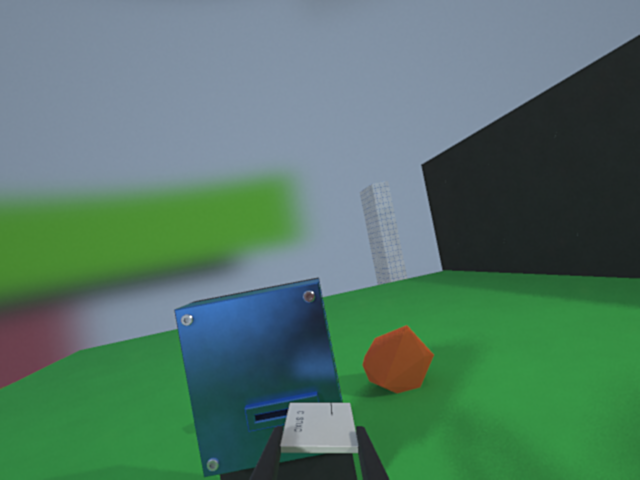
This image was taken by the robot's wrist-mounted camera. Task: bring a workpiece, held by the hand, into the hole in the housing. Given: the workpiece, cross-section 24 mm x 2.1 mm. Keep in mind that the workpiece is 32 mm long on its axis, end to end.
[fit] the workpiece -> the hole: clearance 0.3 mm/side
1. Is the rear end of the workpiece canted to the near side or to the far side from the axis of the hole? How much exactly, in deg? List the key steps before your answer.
If it were straight, the workpiece would be seen about 24° from end-on
It's seen about 22° from end-on
Its rear end leans 24 - 22 = 2° to the near side, so its leading end points to the far side
Answer: Near side, 2°
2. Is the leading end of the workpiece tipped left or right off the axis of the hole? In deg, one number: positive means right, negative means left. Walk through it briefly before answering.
Leading end at (320,405)
30 mm back along its center line: (319,446)
If it were straight, that would be at (319,448)
The difference has a component of 0.9 px left
At about 3.19 px/mm, that's 0.9 / 3.19 = 0.3 mm
Its rear end leans asin(0.3 / 30) = 1° that way, so its leading end points right
Answer: 1
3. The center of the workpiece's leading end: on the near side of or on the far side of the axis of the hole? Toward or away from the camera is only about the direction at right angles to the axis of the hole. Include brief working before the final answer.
Leading end at (320,405), hole at (282,413)
Gap along the axis ≈ 11.4 mm
Pushed straight in, it lands at (320,393)
Its miss has a component of 24.3 px to the near side
Scale that way ≈ 2.34 px/mm
Offset = 24.3 / 2.34 = 10.4 mm
Answer: Near side
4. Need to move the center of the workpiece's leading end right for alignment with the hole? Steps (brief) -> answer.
Leading end at (320,405), hole at (282,413)
Gap along the axis ≈ 11.4 mm
Pushed straight in, it lands at (320,393)
Its miss has a component of 34.5 px right
Scale that way ≈ 2.31 px/mm
Offset = 34.5 / 2.31 = 14.9 mm
Answer: No
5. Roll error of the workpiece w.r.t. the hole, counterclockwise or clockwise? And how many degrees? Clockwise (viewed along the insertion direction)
Clockwise, 11°
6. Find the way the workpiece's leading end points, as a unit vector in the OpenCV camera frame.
[0.01, 0.06, 1.00]
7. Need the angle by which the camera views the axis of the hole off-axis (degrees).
26°
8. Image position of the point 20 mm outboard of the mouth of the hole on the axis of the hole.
(277,438)
